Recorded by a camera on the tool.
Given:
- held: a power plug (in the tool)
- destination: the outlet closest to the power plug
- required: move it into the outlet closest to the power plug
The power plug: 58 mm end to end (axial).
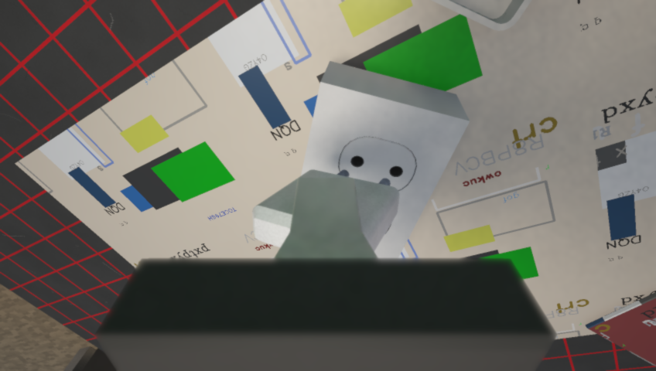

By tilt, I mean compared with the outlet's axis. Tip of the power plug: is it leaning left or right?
Right.
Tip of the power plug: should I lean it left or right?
Left.
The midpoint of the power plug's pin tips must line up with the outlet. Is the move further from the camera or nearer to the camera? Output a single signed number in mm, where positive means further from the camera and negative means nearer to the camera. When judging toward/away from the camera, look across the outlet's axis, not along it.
1
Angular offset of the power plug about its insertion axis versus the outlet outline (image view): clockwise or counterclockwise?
counterclockwise
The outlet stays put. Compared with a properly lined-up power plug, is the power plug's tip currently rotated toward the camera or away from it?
The tip is rotated 13° away from the camera.
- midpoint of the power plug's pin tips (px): (365, 178)
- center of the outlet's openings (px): (376, 166)
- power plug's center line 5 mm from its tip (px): (361, 181)
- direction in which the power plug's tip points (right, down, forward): [0.43, -0.36, 0.83]
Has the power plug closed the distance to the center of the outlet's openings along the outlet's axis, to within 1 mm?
no
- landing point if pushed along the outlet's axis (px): (366, 163)
